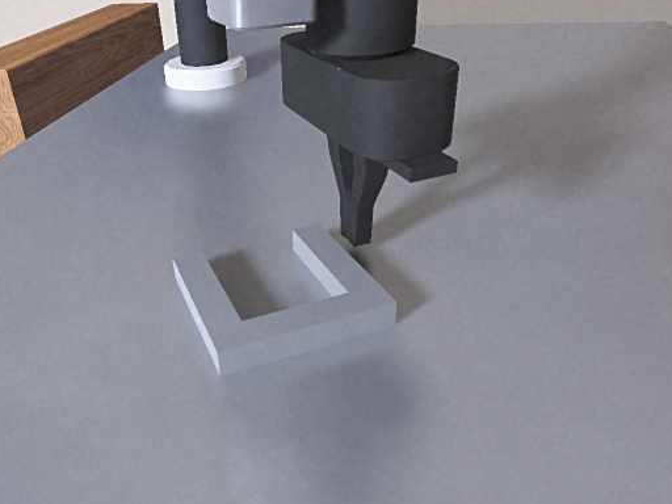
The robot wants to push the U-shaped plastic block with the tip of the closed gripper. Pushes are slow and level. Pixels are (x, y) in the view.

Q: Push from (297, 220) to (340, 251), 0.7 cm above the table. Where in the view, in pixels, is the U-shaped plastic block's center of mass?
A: (282, 297)

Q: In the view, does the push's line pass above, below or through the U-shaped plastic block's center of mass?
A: Above it

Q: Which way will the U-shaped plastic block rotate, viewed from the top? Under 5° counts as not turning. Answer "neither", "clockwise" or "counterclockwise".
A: clockwise
